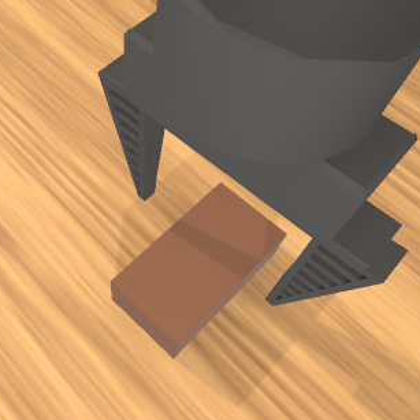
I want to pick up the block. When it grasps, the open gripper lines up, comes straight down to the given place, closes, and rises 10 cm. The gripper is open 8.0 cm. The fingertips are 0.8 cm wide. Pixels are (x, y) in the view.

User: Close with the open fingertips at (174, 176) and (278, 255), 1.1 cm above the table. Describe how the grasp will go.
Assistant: It's held firmly, and lifts cleanly.
